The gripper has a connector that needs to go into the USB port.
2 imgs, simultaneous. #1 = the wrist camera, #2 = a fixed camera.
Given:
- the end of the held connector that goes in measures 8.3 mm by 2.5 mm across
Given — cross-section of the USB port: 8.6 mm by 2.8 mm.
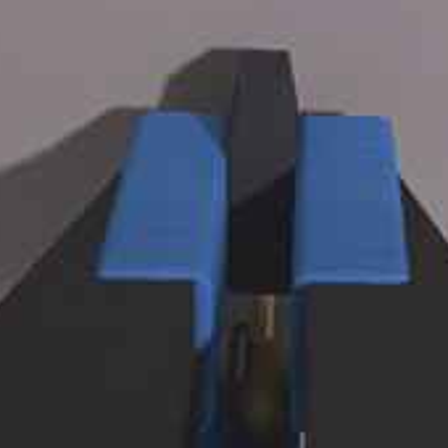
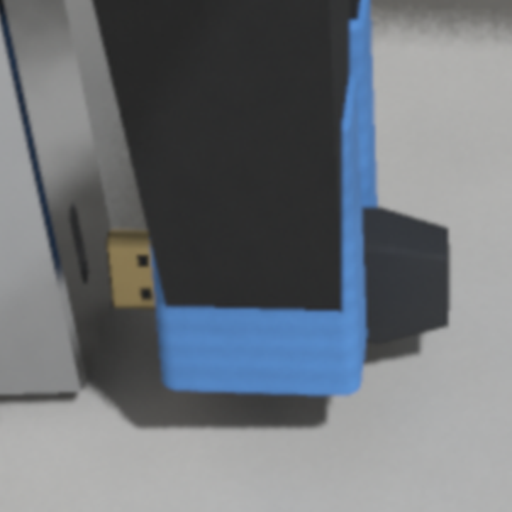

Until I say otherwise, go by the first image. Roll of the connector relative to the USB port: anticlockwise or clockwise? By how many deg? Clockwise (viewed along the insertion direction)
0.4° anticlockwise
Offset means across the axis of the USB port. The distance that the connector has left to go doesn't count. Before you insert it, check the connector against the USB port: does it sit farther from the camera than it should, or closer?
Farther
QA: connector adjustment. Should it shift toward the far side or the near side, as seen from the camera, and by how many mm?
Near side, 1.5 mm
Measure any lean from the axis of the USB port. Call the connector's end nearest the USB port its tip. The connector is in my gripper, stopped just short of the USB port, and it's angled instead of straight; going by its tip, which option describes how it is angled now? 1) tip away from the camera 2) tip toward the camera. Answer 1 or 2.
2
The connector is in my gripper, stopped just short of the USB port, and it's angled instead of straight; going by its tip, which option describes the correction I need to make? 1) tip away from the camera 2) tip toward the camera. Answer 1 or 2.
1
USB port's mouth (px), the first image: (241, 350)
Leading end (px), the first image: (261, 318)
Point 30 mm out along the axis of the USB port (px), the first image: (242, 123)
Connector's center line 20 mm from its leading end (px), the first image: (262, 160)
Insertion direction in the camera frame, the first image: [-0.03, 0.89, 0.45]
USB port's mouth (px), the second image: (79, 243)
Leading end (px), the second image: (111, 268)
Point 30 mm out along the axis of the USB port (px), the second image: (401, 227)
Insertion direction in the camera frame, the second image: [-0.97, 0.07, 0.22]
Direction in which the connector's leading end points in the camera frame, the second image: [-0.99, 0.00, 0.17]
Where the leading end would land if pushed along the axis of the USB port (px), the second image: (78, 270)
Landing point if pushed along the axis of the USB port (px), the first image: (261, 339)
